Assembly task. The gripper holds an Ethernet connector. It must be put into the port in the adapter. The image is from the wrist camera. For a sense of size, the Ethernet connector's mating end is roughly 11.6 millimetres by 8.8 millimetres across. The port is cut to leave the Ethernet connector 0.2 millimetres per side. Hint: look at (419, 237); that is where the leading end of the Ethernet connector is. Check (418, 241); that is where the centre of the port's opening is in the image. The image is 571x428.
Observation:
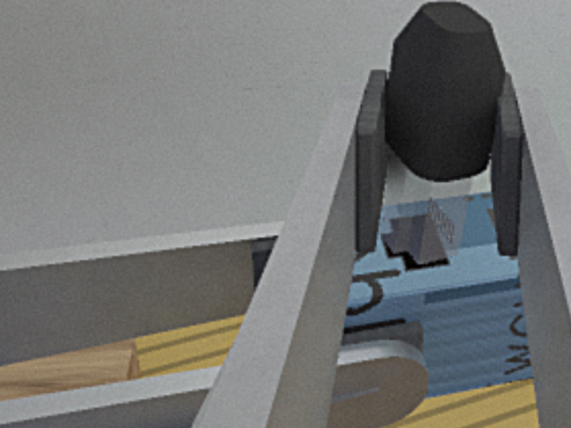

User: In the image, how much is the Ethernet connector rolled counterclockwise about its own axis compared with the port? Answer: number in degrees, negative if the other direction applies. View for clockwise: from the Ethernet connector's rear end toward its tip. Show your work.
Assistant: Across its tip, its midline runs from (392, 243) to (444, 231)
Matched to the port, that would run from (390, 238) to (447, 235)
So it's rolled about 14° counterclockwise
Final answer: 14
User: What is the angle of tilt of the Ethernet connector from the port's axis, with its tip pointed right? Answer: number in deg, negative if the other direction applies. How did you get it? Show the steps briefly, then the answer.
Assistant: Tip at (419, 237)
30 mm back along its center line: (449, 56)
If it were straight, that would be at (429, 67)
The difference has a component of 18.8 px right
At about 7.48 px/mm, that's 18.8 / 7.48 = 2.5 mm
Its rear end leans asin(2.5 / 30) = 5° that way, so its tip points left
Final answer: -5
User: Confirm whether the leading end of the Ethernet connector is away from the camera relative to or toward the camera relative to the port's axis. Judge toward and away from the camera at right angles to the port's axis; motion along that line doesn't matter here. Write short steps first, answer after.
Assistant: Tip at (419, 237), port at (418, 241)
Gap along the axis ≈ 12.1 mm
Pushed straight in, it lands at (415, 295)
Its miss has a component of 54.2 px toward the camera
Scale that way ≈ 4.55 px/mm
Offset = 54.2 / 4.55 = 11.9 mm
Final answer: toward
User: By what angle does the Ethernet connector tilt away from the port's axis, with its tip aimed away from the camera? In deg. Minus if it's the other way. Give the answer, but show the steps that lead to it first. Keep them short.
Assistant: If it were straight, the Ethernet connector would be seen about 47° from end-on
It's seen about 54° from end-on
Its rear end leans 54 - 47 = 7° away from the camera, so its tip points toward the camera
Final answer: -7
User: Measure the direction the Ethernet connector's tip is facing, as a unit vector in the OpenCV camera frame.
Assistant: [-0.14, 0.90, 0.40]
